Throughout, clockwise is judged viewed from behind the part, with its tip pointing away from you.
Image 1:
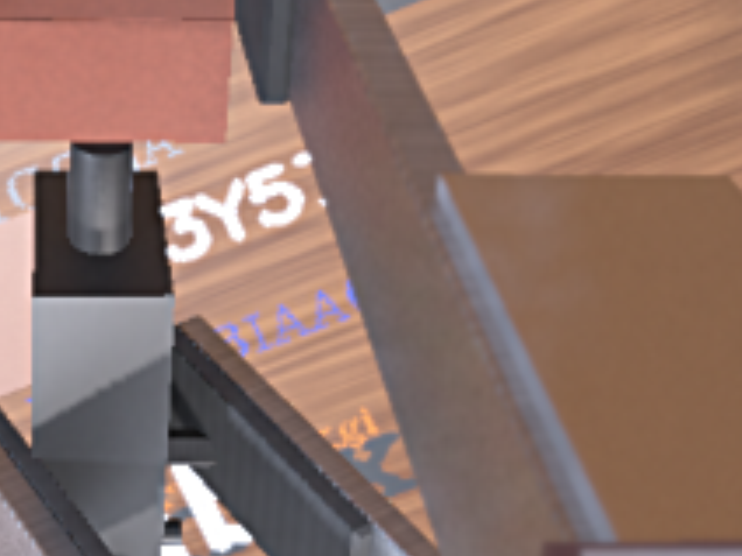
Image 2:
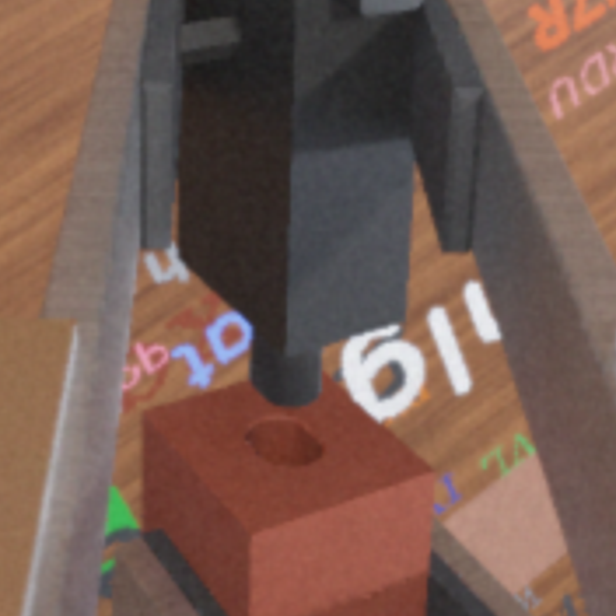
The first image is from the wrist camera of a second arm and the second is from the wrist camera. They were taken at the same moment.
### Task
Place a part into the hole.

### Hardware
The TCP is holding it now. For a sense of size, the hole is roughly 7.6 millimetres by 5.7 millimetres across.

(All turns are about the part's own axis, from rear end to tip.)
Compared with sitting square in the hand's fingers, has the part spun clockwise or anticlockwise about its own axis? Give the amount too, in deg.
anticlockwise, 29°
